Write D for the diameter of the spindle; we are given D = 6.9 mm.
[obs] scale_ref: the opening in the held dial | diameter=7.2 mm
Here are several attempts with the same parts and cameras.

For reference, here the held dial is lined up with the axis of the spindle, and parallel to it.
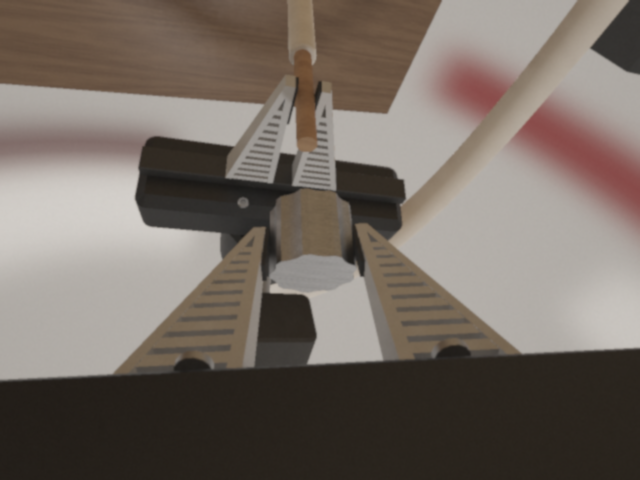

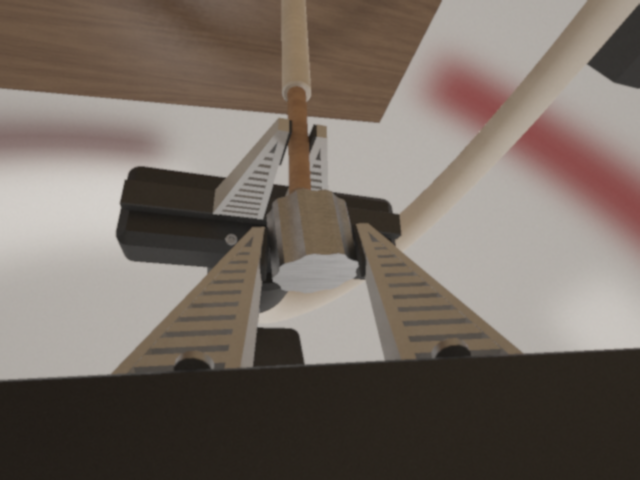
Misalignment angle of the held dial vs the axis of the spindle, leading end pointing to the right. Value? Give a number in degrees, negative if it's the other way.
-5
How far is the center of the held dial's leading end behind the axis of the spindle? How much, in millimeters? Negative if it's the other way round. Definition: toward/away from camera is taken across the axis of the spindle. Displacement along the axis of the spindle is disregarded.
-1.6
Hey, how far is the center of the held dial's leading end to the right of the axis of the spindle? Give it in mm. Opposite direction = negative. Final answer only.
1.7
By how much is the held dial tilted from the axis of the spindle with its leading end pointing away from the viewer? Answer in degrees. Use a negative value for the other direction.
0
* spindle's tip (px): [300, 194]
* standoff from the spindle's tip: 8.0 mm
